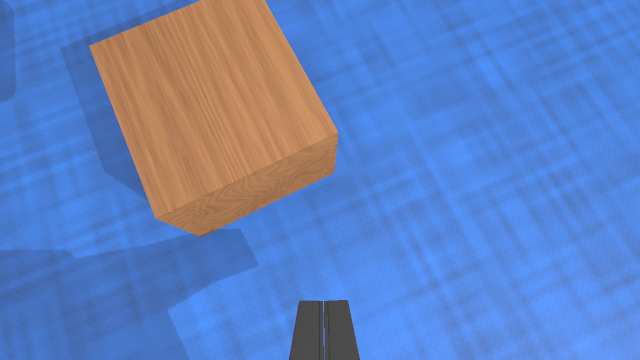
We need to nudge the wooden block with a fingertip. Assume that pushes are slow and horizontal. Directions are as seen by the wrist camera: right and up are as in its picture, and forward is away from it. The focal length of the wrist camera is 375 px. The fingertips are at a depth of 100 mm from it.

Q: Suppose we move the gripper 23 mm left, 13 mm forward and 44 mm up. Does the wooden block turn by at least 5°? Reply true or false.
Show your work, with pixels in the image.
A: The push goes from (323, 316) to (247, 156).
In the image, it goes mostly up.
The center of mass is at (225, 116). Projected to the push's height, it's at (213, 95).
The push's line passes through the center of mass.
Pushing up, through the center of mass, slides it with almost no turn.
Answer: false

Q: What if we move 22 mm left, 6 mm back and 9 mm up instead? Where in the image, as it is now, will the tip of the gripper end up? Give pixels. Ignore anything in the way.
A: (236, 290)

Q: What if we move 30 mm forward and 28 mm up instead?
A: (322, 204)
